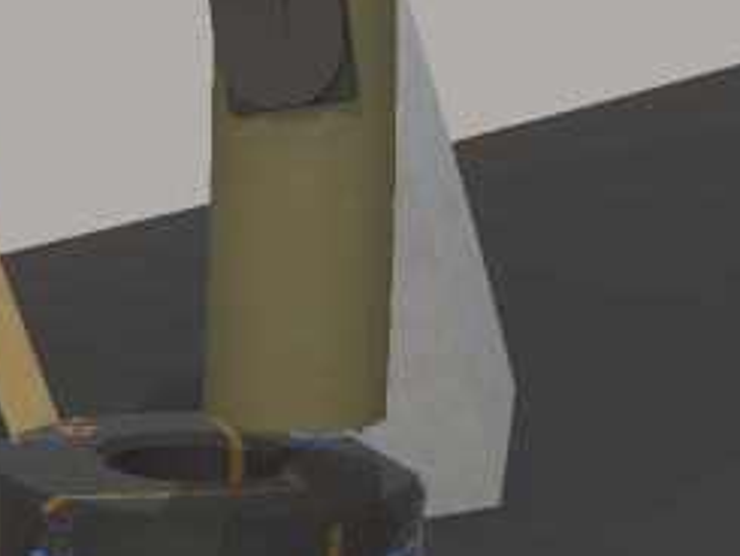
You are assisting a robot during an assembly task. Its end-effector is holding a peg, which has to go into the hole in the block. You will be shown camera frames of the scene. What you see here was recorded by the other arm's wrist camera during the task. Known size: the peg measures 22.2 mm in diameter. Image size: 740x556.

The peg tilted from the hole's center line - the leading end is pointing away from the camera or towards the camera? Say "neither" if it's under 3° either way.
neither

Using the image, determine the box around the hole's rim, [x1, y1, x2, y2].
[103, 433, 288, 478]

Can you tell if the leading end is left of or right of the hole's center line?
right

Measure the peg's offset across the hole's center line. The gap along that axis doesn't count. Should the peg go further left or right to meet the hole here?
left

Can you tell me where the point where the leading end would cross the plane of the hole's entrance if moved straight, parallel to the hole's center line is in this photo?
(292, 461)

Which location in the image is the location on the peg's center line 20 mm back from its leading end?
(301, 247)

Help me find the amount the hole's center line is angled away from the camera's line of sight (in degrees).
76

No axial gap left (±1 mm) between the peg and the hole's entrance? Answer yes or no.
no

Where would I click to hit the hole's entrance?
(195, 454)

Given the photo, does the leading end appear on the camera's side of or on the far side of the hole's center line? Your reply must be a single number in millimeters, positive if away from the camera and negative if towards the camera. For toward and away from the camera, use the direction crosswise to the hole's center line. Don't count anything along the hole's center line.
-2

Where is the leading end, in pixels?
(294, 412)
